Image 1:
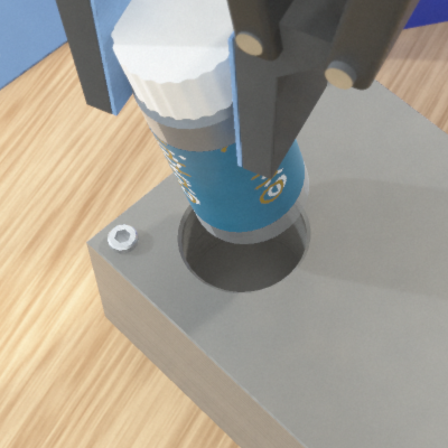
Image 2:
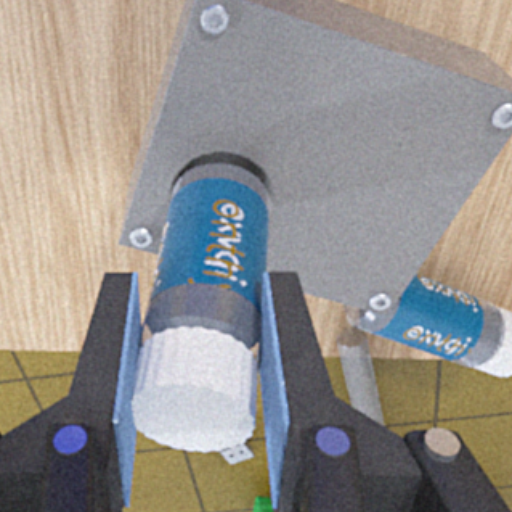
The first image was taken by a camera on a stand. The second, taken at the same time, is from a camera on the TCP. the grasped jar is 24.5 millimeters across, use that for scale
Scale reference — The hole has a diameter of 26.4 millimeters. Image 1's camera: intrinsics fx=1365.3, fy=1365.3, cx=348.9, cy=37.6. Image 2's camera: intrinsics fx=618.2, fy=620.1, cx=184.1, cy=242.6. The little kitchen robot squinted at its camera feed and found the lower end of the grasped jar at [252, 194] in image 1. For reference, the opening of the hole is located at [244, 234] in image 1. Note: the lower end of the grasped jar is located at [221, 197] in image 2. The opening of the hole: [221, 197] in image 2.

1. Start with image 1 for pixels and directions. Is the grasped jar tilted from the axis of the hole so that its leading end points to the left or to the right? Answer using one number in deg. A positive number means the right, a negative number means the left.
10
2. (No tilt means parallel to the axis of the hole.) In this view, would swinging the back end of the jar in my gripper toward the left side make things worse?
Yes
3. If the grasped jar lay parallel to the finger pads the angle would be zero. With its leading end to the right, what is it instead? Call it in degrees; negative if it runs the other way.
7
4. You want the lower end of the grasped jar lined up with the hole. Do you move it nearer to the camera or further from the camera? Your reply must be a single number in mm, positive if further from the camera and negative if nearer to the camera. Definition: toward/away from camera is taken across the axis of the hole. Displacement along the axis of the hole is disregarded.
-4.5
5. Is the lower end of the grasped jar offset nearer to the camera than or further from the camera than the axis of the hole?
further
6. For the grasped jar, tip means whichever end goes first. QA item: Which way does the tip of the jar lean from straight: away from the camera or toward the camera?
The tip leans 4° away from the camera.
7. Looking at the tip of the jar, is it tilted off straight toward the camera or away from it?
Away
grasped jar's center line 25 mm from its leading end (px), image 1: [226, 134]
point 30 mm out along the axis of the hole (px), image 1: [237, 153]
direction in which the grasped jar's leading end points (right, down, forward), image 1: [0.15, 0.55, 0.82]
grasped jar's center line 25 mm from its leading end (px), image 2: [211, 269]
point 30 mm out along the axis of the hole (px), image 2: [224, 267]
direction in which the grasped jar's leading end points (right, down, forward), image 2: [0.13, -0.70, 0.71]
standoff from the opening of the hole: 8.1 mm
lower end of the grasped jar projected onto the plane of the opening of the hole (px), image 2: [220, 181]
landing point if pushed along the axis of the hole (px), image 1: [254, 214]
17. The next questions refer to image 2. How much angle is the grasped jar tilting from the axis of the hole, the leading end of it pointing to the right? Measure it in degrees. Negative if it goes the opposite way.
7
